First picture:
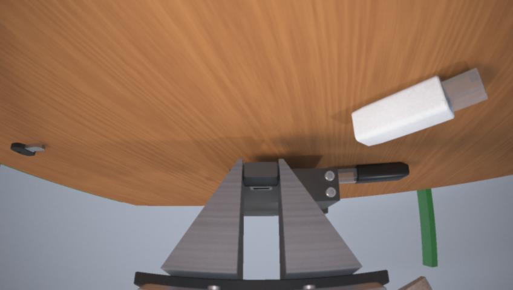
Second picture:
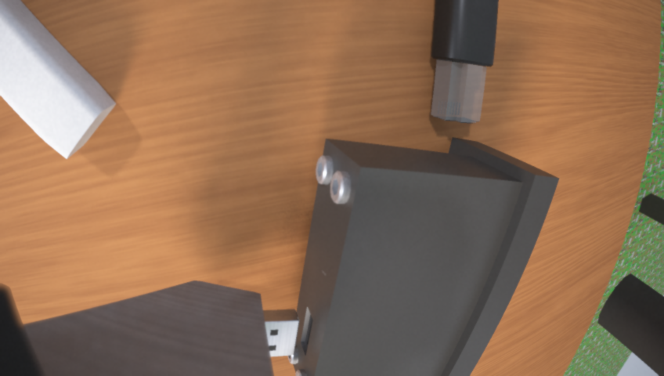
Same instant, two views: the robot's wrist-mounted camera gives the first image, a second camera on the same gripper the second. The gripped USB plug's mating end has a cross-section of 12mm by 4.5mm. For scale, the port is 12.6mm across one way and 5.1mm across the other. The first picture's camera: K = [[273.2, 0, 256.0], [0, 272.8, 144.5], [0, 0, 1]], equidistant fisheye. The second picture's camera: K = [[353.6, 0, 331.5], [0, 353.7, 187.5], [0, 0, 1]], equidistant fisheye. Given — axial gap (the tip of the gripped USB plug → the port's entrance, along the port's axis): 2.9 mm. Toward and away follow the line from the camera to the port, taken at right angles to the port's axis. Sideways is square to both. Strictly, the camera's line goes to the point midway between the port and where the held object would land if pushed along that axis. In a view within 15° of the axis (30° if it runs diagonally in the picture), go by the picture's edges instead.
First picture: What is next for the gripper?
It's lined up and straight, so slide it straight in.
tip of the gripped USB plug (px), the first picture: (261, 184)
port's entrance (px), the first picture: (261, 185)
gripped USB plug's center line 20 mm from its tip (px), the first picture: (260, 175)
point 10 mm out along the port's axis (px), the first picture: (261, 181)
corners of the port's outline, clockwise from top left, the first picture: (250, 181), (272, 181), (272, 189), (250, 190)
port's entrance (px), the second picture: (306, 332)
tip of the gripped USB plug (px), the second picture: (294, 332)
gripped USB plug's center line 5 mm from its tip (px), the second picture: (274, 333)
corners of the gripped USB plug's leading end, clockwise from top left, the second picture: (295, 308), (299, 320), (294, 355), (289, 342)
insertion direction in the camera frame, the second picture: [0.93, 0.05, 0.35]
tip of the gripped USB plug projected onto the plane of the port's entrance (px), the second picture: (306, 331)
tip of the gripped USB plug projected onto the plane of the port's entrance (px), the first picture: (261, 185)
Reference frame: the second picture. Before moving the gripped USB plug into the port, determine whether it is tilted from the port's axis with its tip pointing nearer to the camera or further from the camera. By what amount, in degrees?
0°
